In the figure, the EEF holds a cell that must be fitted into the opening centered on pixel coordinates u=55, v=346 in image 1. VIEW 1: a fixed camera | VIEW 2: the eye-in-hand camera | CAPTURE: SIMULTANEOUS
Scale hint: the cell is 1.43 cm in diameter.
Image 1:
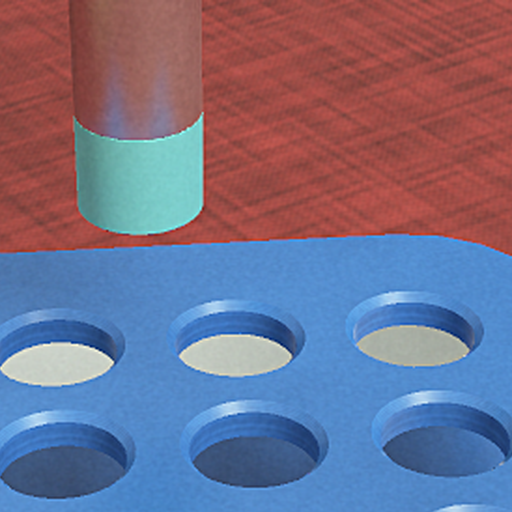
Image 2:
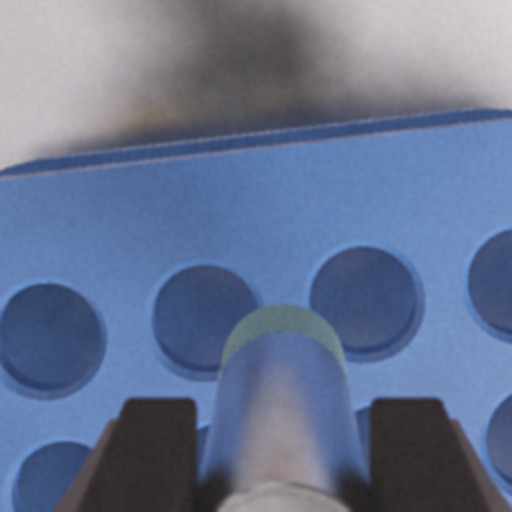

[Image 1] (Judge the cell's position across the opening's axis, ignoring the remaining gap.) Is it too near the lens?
Yes
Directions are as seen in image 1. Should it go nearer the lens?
No
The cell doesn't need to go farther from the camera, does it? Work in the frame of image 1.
Yes, it does.
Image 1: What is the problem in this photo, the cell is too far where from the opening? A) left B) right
B
